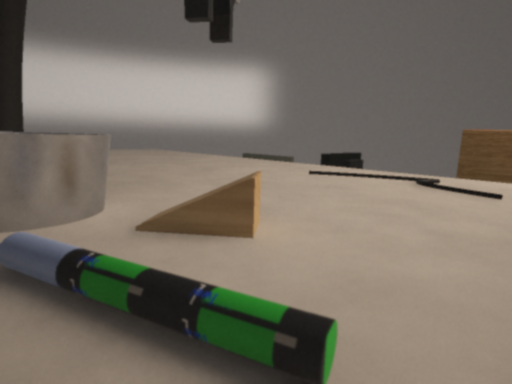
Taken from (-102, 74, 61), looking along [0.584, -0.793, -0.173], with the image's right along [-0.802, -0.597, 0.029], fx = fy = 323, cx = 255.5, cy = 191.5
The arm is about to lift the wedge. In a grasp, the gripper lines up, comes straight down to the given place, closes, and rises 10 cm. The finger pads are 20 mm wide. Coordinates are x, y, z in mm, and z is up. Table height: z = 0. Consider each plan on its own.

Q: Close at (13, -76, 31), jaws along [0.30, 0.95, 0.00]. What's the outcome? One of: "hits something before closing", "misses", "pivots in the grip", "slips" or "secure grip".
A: slips

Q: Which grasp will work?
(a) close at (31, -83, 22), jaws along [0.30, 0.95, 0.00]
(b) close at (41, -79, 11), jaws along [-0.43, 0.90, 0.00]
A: (b)

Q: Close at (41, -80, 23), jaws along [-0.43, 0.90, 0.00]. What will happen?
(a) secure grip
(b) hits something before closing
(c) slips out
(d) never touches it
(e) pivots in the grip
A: a

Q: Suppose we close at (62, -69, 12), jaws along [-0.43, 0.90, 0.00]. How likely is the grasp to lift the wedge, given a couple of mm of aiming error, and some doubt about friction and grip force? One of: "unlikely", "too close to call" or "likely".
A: likely

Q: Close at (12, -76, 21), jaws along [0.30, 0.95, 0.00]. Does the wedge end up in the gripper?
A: No.
